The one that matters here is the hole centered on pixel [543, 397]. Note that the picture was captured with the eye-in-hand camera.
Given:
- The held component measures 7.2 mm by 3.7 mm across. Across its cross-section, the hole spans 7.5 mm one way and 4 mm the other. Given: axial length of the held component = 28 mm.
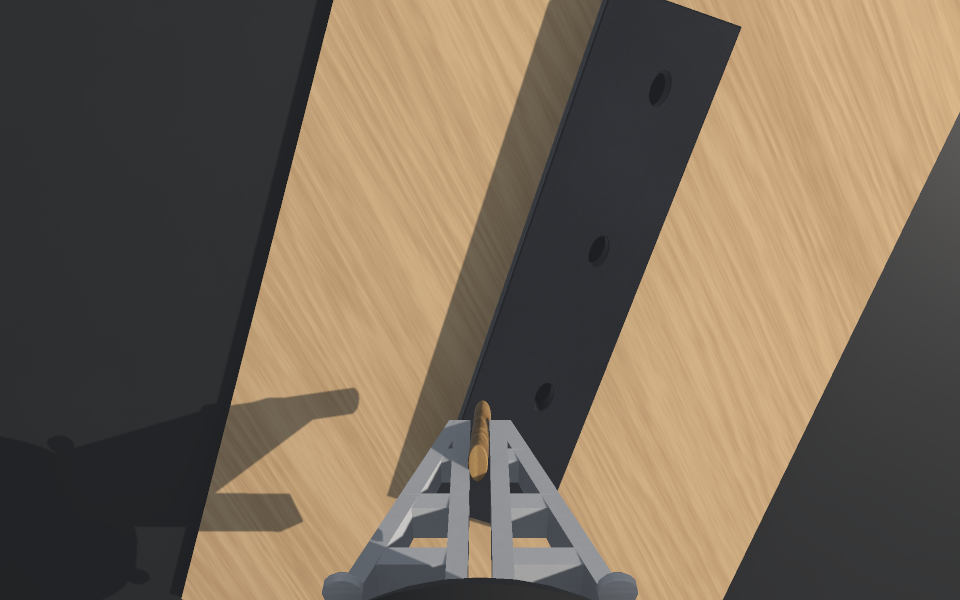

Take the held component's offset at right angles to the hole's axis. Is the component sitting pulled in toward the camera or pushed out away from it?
Pulled in toward the camera, 3.4 mm.

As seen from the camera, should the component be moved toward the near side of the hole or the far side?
far

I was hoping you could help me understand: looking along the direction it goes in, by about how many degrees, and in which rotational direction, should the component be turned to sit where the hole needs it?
18° clockwise

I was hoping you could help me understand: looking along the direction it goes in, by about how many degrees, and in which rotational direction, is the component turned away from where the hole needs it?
18° counterclockwise

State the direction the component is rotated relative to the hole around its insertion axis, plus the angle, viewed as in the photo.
counterclockwise, 18°

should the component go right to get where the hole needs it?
yes

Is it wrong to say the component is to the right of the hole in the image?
Yes

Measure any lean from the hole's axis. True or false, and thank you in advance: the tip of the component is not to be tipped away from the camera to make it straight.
True
